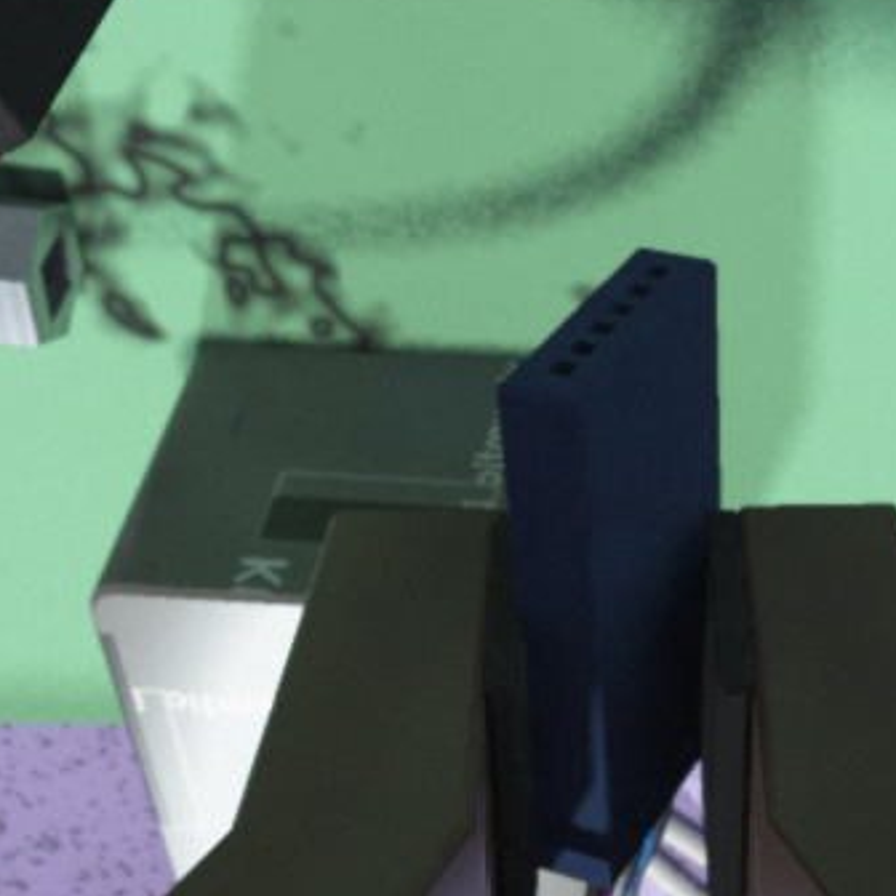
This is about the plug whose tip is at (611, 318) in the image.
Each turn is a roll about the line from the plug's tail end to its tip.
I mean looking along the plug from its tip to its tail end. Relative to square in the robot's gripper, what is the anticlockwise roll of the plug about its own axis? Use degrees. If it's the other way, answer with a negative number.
-26

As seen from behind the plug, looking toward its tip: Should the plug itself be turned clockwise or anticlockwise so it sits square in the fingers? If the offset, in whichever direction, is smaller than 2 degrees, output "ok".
Clockwise

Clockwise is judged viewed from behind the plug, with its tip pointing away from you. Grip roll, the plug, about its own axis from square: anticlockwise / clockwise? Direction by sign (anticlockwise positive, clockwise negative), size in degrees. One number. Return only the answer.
26

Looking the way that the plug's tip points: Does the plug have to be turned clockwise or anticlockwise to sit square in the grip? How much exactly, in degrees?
26 degrees clockwise
